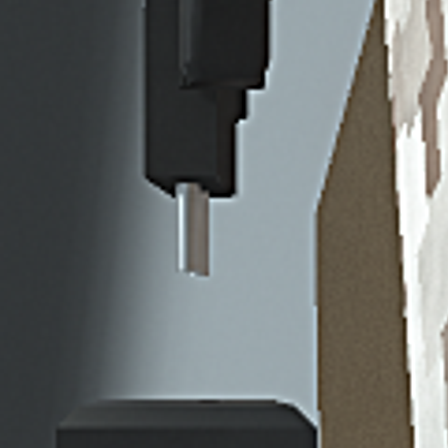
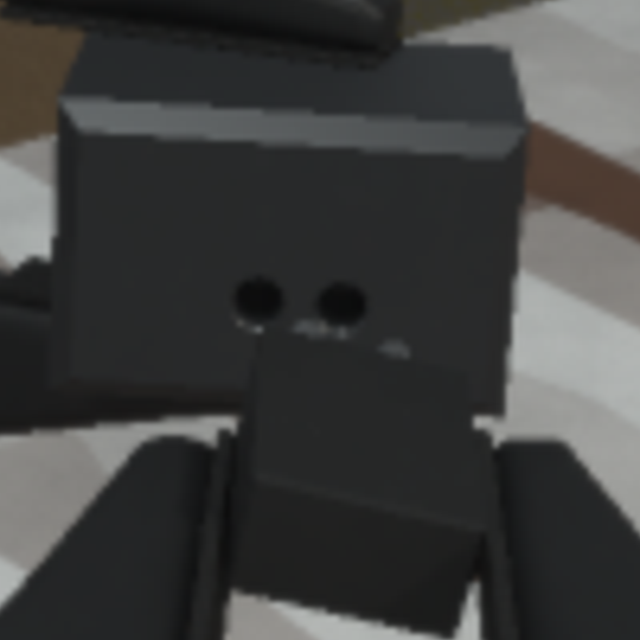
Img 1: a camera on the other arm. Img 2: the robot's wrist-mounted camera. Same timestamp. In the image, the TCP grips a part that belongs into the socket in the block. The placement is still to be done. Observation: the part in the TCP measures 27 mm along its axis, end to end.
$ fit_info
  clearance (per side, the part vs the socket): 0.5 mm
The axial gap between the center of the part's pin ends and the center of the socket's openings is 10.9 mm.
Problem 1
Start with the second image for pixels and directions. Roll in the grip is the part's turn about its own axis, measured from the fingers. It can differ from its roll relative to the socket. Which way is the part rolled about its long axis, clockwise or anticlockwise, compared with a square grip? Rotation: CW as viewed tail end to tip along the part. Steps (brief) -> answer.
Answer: Across its tip, its midline runs from [289, 333] to [409, 362]
Square in the fingers, that would run from [287, 348] to [411, 347]
So it's rolled about 14° clockwise
Answer: Clockwise

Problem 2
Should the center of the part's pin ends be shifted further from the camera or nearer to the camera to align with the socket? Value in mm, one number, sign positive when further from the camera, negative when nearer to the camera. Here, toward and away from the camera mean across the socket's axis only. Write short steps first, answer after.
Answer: The second image: tip at [349, 348], socket at [299, 306]
The first image: tip at [193, 273], socket at [214, 401]
Let g be the gap along the axis, d the offset away from the second image's camera, and s the offset to the right in the second image
s ≈ 3.1 mm
In the second image it looks 2.1 mm out along the axis: 0.35 g + 0.94 d - 0.03 s = 2.1
In the first image it looks 11.0 mm out along the axis: 1.0 g + 0.02 s = 11.0
Solving: g = 10.9 mm, d = -1.7 mm
Answer: 1.7

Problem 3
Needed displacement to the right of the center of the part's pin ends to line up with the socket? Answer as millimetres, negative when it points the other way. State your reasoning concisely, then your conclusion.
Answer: Tip at [349, 348], socket at [299, 306]
Gap along the axis ≈ 10.9 mm
Pushed straight in, it lands at [350, 282]
Its miss has a component of 50.2 px to the right
Scale that way ≈ 16.47 px/mm
Offset = 50.2 / 16.47 = 3.0 mm
Answer: -3.0
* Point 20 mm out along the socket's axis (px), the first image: [214, 162]
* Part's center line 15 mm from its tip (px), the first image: [193, 99]
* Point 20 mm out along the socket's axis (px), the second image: [290, 438]
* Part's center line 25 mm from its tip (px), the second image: [354, 545]
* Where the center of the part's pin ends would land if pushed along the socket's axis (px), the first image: [193, 401]
